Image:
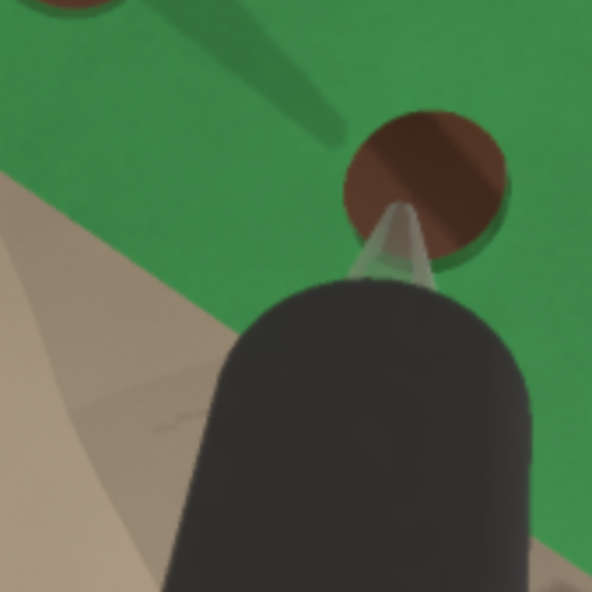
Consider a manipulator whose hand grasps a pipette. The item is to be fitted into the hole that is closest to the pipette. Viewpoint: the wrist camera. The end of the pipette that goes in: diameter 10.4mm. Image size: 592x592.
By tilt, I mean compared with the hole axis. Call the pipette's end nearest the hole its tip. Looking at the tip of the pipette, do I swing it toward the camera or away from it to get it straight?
Away
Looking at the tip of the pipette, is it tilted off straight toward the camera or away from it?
Toward
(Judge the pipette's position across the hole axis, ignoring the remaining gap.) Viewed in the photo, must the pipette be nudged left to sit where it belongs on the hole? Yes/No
No
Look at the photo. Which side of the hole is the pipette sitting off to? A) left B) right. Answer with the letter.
A
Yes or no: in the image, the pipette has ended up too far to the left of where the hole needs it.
Yes
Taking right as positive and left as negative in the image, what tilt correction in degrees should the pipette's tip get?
-9.0°
